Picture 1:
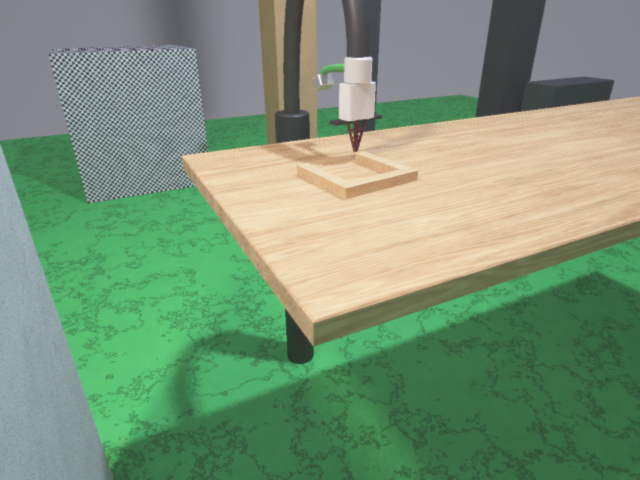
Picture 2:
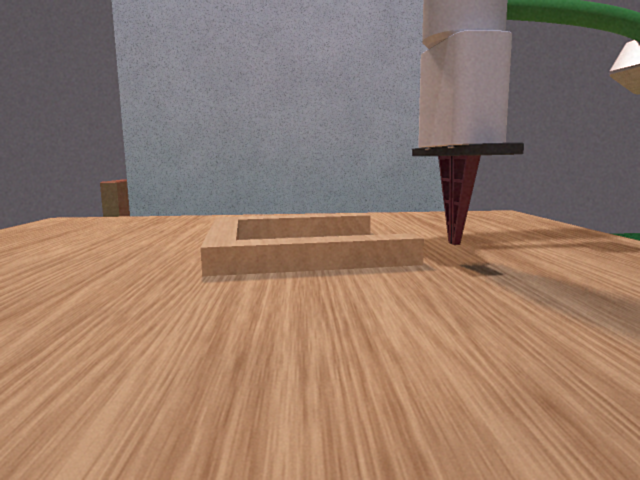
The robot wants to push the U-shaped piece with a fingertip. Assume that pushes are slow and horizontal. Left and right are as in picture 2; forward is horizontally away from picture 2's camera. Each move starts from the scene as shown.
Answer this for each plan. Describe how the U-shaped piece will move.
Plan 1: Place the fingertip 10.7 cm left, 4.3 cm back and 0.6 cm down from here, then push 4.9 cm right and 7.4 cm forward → It slides, and turns counterclockwise by about 25° (seen from above).
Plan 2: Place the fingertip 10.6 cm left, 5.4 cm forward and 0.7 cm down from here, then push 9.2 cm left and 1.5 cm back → It slides along with almost no turn.
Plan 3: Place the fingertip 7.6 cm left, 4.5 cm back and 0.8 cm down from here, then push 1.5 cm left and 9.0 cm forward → It slides, and turns counterclockwise by about 15° (seen from above).
